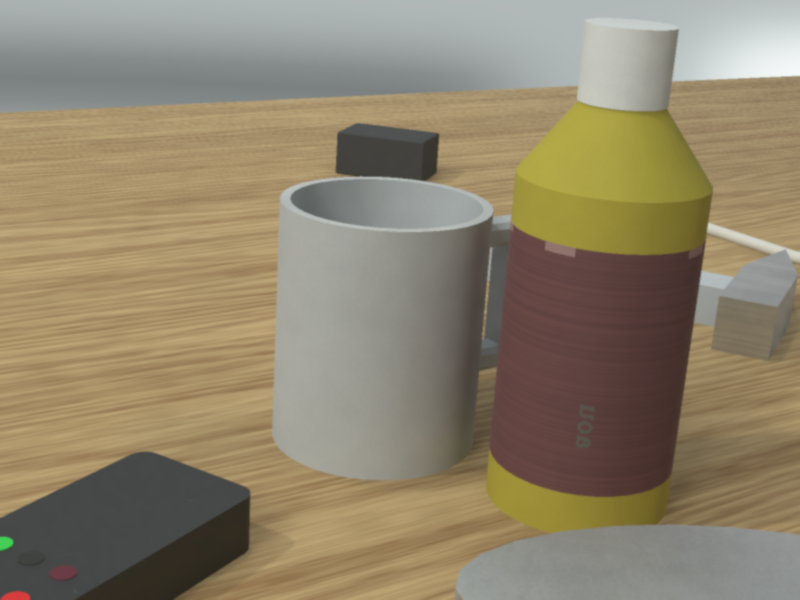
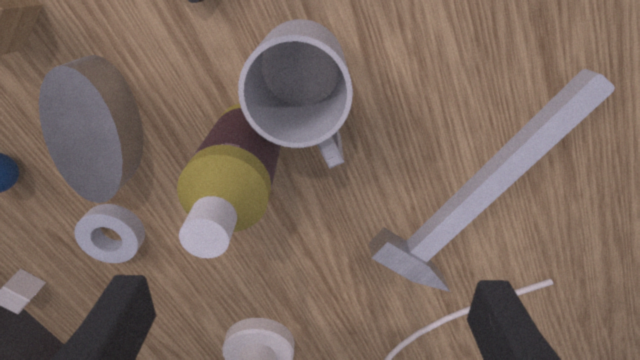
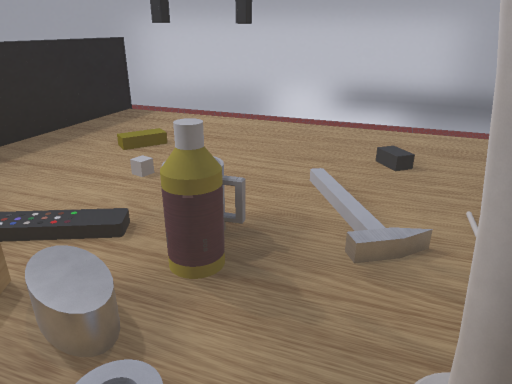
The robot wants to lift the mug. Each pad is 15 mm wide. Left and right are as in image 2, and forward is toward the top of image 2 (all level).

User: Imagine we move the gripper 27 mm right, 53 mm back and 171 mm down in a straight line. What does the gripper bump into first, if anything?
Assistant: The bottle
